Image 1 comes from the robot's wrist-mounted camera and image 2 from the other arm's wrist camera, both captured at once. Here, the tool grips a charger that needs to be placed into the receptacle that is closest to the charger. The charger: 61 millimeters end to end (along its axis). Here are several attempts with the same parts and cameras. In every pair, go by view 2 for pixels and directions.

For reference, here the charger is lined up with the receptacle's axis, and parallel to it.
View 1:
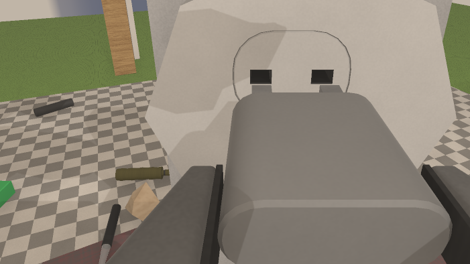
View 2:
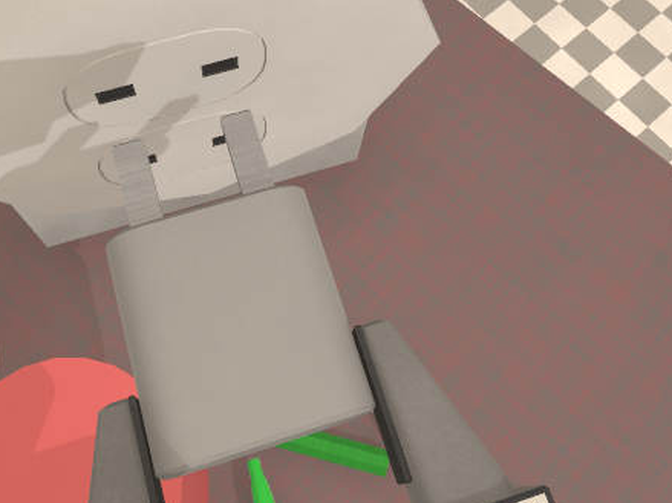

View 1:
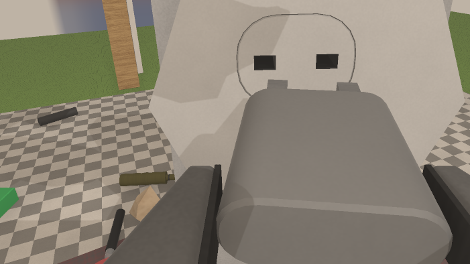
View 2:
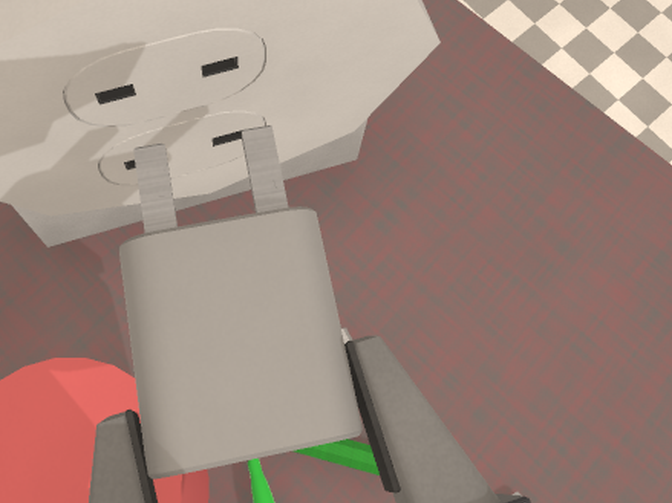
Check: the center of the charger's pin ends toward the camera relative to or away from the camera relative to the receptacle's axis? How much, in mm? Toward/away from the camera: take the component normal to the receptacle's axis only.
4.2 mm away

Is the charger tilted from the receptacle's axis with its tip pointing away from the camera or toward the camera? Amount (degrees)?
4° toward

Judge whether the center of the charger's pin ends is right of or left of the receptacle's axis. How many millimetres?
3.7 mm right

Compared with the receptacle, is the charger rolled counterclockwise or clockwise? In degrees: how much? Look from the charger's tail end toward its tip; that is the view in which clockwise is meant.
1° clockwise

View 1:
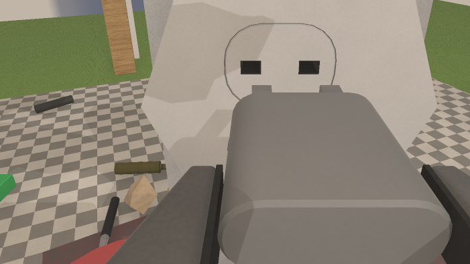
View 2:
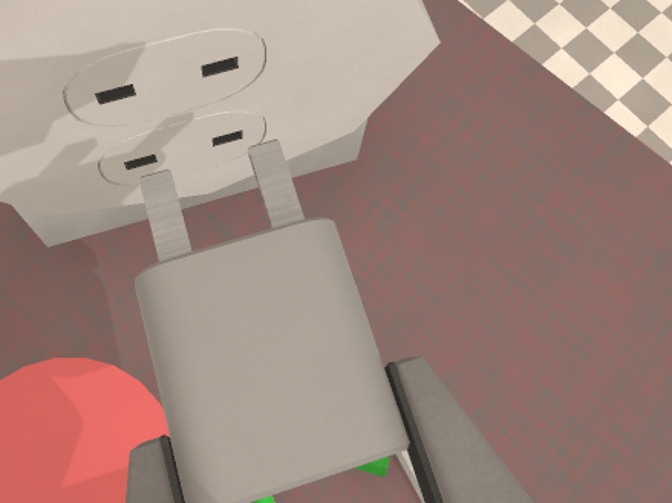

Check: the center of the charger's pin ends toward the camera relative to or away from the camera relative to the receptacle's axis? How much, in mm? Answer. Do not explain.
0.8 mm away

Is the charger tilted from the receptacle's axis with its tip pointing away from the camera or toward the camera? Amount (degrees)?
0°

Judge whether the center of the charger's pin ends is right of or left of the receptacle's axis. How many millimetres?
3.6 mm right

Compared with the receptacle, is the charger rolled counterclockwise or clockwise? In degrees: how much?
0°

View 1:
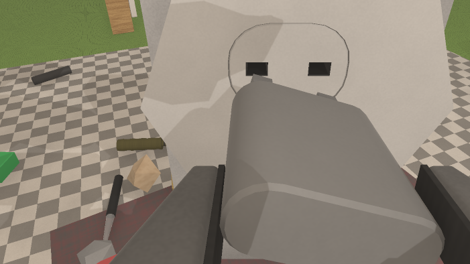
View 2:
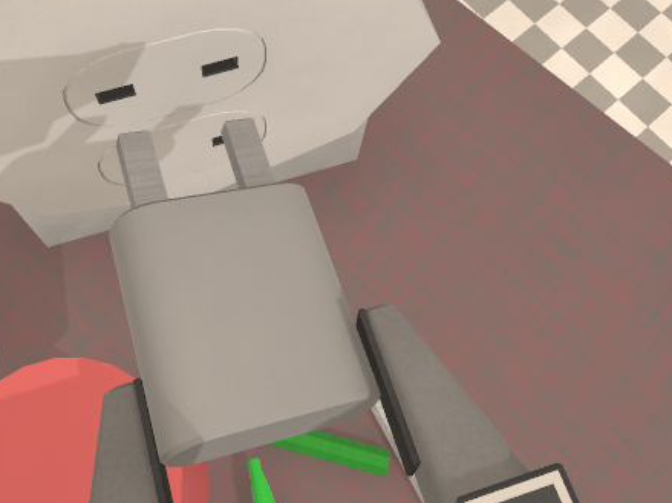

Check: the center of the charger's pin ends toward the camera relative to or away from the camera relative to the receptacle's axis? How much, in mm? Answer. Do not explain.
2.1 mm away

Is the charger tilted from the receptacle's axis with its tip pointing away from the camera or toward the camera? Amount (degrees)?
7° away

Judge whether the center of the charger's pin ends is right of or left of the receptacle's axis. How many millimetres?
0.7 mm right

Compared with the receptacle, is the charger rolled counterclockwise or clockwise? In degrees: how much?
17° clockwise
